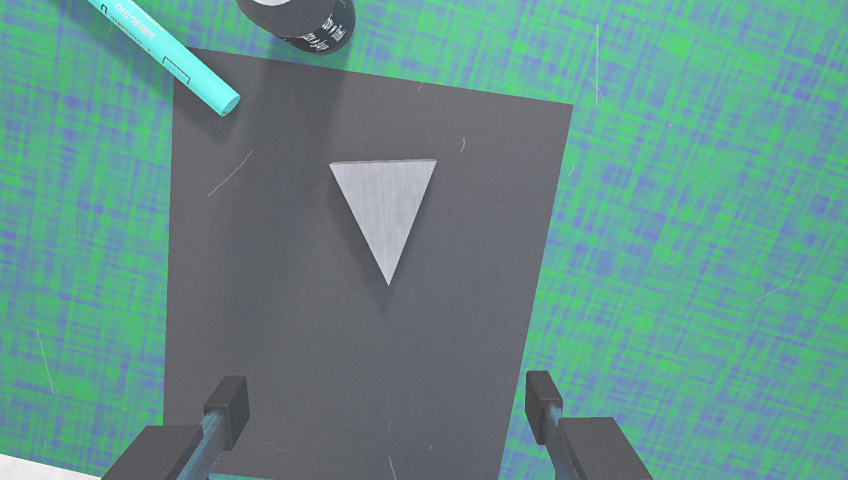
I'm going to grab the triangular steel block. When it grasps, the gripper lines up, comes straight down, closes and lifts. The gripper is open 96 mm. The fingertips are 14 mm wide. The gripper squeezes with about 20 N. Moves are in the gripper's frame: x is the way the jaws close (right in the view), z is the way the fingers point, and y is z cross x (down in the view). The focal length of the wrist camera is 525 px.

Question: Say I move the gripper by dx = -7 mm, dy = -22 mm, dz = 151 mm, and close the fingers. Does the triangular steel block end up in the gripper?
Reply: Yes.

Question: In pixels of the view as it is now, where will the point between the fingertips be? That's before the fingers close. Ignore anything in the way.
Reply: (386, 235)

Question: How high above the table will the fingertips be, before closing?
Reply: 8 mm
